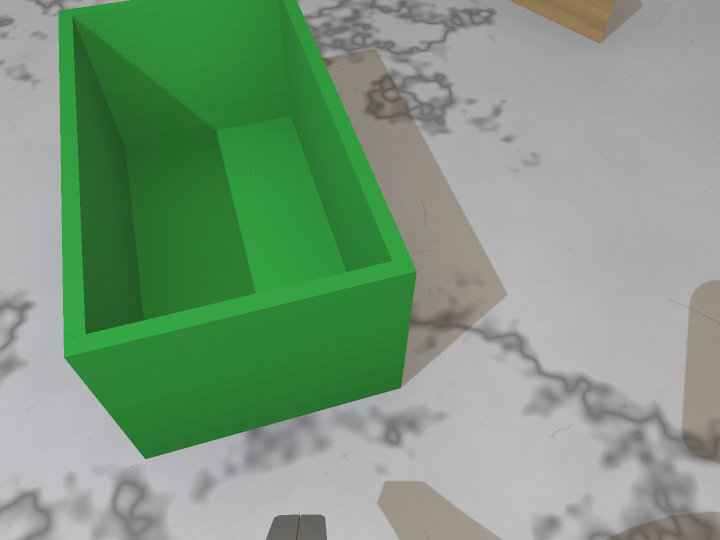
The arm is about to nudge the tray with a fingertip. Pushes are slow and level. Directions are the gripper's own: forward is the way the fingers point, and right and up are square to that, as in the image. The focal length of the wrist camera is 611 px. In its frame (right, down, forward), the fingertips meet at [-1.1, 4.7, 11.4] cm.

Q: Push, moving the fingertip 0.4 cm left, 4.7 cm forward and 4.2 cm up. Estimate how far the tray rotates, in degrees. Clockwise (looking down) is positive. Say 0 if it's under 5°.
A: -7
